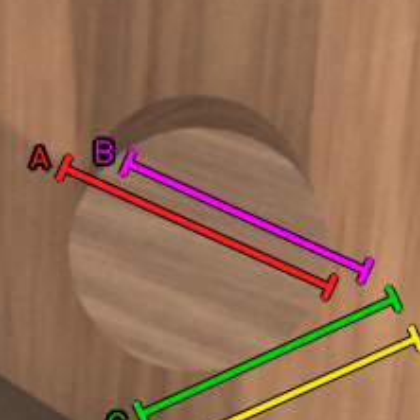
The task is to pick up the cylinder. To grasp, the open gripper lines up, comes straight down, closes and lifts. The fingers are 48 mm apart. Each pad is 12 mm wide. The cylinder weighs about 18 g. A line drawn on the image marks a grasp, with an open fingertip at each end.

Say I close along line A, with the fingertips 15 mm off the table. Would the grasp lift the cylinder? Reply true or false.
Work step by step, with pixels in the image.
Open fingertips: (63, 168) and (329, 287)
Way in: clear.
The fingers overlap it by 10 mm from their tips.
Width at the pads: 39 mm
Once gripped, the pads press on it head-on.
Weight: about 18 g
Center of mass: (196, 228), 1 mm horizontally from the middle of where it's gripped
The pads can hold that.
Answer: true
